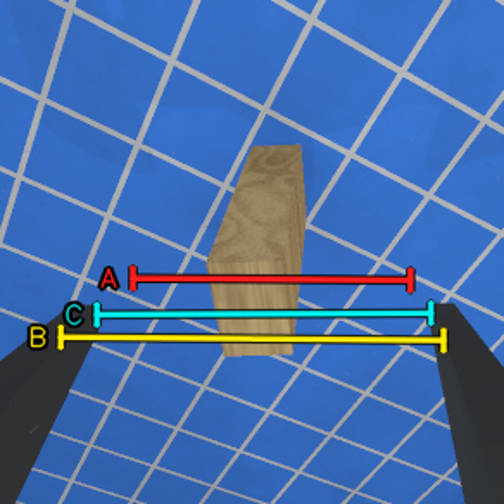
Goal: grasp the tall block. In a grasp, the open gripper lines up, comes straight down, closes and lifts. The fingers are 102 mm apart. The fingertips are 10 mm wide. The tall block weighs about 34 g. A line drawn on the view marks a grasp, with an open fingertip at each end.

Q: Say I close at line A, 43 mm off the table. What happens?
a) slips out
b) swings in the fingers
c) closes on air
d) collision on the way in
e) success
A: e
